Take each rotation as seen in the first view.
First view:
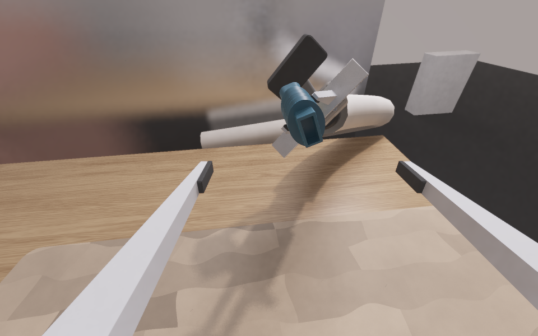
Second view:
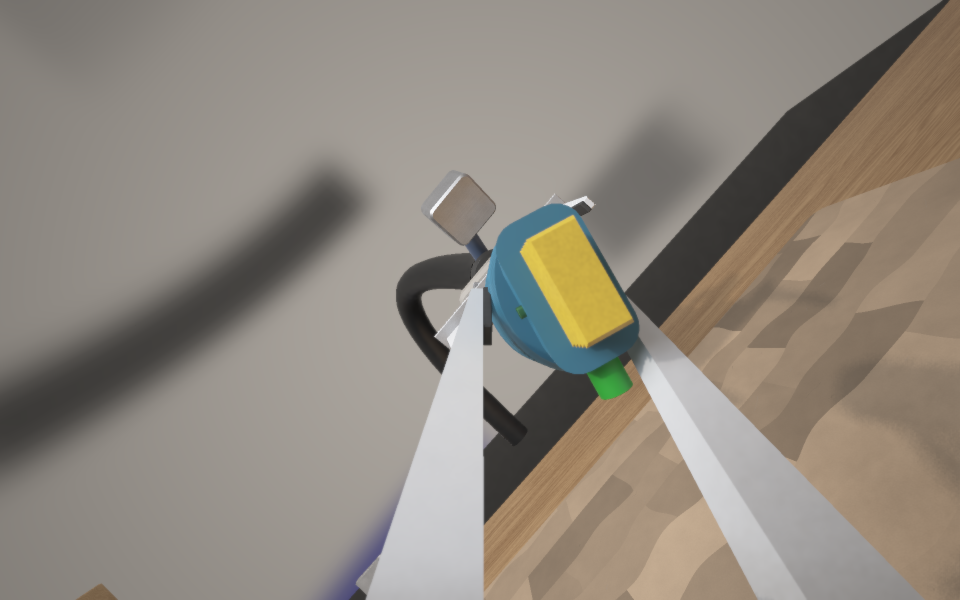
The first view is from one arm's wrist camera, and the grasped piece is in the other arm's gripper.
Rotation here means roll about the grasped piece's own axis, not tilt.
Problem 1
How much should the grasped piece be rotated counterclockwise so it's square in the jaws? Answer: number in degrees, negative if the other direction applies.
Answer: +29
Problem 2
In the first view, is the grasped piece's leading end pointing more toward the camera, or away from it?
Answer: Toward
